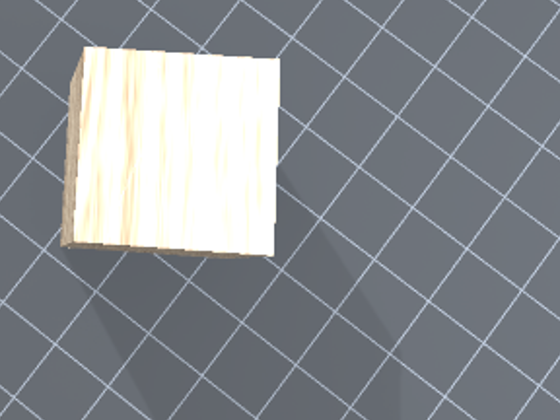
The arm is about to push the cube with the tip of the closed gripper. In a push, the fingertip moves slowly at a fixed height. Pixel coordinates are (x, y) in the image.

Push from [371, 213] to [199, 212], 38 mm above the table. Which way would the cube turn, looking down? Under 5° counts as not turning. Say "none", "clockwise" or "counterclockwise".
clockwise
